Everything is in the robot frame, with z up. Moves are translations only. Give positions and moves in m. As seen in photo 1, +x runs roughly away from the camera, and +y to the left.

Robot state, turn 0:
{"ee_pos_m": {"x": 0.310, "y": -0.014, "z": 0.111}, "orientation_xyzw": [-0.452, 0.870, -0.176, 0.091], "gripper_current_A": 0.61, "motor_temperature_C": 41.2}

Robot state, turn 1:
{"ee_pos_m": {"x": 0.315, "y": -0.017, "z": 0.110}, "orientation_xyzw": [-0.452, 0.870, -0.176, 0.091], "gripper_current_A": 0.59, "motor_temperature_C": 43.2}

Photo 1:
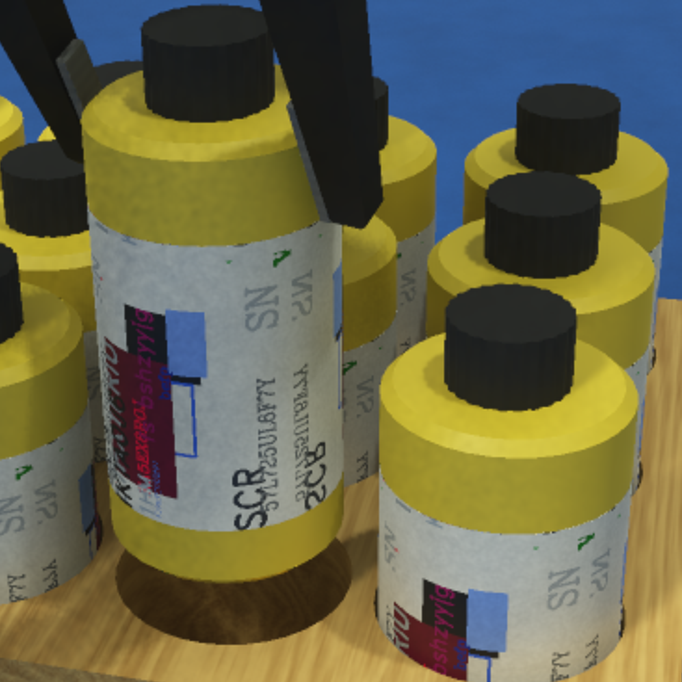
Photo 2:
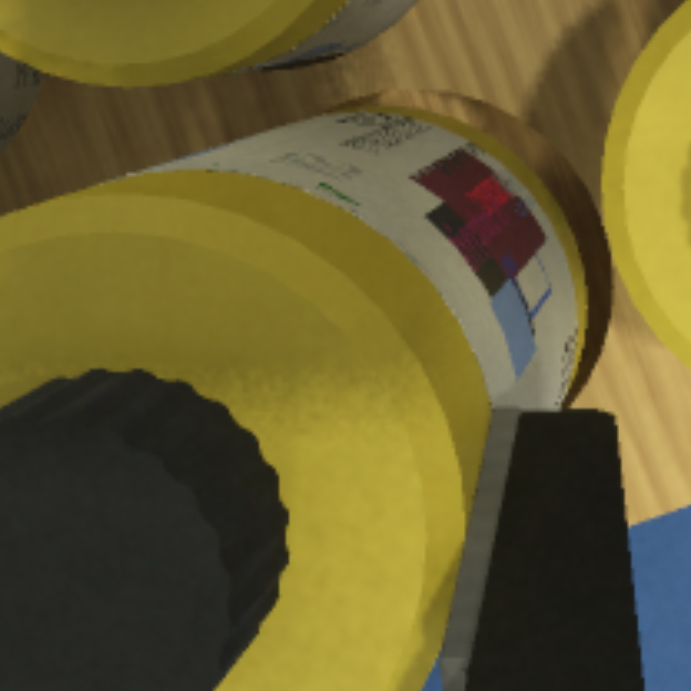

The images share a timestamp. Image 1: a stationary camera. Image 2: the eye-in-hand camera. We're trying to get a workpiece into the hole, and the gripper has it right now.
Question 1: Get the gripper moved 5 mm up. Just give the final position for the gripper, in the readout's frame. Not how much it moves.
{"x": 0.315, "y": -0.017, "z": 0.115}
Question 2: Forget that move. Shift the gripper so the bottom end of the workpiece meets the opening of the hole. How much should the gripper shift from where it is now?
{"x": 0.000, "y": -0.001, "z": -0.010}
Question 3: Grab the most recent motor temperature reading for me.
43.2 C
